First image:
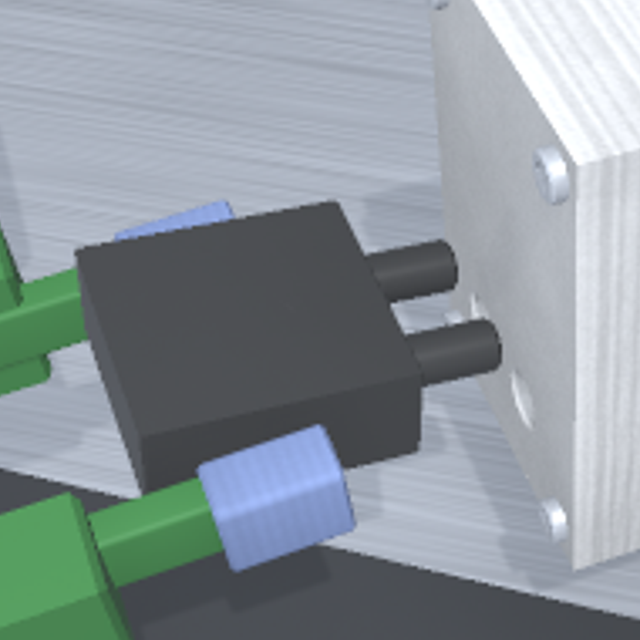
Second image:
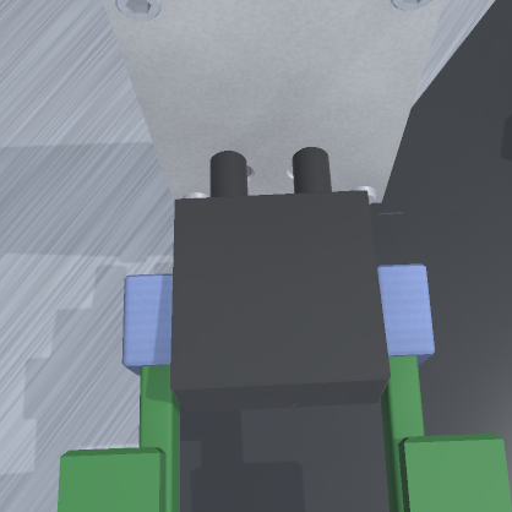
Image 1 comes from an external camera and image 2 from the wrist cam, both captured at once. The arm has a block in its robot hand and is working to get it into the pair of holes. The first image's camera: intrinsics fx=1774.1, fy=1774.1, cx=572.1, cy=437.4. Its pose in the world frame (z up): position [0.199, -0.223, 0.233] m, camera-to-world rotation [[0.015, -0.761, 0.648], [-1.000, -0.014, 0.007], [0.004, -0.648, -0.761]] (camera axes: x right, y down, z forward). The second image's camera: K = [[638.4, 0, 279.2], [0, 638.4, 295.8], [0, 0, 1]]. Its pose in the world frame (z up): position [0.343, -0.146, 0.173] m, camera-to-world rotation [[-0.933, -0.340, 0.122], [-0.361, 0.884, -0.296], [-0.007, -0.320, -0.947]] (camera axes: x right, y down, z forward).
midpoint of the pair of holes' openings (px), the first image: [502, 358]
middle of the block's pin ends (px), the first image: [471, 303]
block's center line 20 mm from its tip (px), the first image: [330, 333]
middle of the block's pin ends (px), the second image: [269, 158]
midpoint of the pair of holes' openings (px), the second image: [270, 172]
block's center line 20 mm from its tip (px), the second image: [273, 245]
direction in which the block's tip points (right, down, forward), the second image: [-0.05, -0.91, 0.42]
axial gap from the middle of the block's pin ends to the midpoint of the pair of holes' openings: 4.0 mm
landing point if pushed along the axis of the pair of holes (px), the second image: [268, 140]
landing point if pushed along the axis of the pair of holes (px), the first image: [499, 295]
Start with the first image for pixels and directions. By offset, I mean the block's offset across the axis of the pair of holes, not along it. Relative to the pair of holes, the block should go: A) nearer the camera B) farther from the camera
B
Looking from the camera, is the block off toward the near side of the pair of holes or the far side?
Near side
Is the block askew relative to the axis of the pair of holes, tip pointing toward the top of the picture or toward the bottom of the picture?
down
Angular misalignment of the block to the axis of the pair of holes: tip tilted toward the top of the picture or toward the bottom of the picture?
down
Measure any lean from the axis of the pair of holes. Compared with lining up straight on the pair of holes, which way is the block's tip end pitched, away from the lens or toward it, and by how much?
Away from the lens, 5°
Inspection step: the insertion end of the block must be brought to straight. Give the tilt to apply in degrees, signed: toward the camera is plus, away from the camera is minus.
5°
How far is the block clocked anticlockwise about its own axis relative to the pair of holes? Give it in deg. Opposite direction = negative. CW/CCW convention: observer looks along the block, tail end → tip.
0
